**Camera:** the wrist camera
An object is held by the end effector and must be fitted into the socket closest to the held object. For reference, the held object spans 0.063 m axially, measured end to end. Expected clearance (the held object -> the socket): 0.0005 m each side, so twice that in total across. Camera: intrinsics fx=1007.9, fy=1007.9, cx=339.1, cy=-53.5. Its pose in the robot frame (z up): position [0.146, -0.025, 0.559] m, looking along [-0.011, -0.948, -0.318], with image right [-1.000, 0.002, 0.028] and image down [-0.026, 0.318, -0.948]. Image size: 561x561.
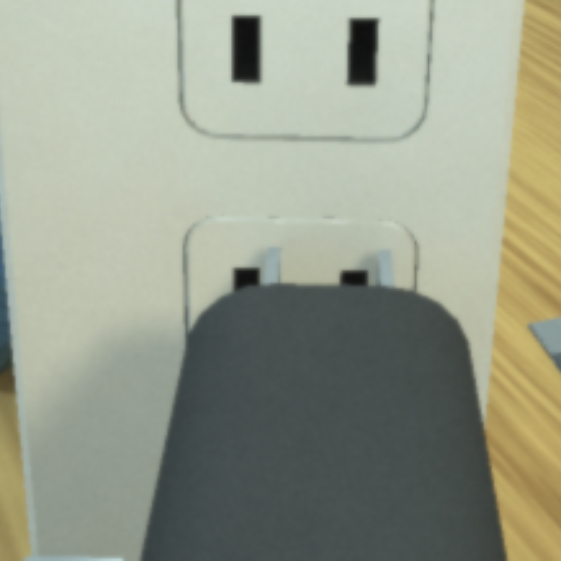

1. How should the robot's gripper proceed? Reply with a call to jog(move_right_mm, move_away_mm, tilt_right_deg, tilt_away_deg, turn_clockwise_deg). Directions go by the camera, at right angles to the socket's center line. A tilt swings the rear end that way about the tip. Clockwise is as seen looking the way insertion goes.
jog(-3.3, 4.9, 0, 0, 0)
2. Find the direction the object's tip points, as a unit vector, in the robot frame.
[0.00, -1.00, -0.01]
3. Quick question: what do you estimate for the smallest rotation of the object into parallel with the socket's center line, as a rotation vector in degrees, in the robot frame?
[0, 0, 0]
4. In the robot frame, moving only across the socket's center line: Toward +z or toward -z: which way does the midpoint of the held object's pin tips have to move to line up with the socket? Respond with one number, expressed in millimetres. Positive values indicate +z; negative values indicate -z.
-4.9
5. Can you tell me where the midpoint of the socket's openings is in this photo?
(299, 297)
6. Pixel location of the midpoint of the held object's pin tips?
(329, 269)
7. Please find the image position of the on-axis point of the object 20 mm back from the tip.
(326, 395)
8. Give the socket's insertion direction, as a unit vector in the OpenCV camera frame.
[0.00, -0.32, 0.95]
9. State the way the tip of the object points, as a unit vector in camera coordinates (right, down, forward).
[0.00, -0.31, 0.95]
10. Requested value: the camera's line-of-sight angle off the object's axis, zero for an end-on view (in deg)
36
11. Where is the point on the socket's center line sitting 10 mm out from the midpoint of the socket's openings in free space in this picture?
(296, 356)
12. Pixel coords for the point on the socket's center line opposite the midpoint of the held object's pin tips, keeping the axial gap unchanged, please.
(299, 303)
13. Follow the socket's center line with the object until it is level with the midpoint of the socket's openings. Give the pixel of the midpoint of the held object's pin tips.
(329, 263)
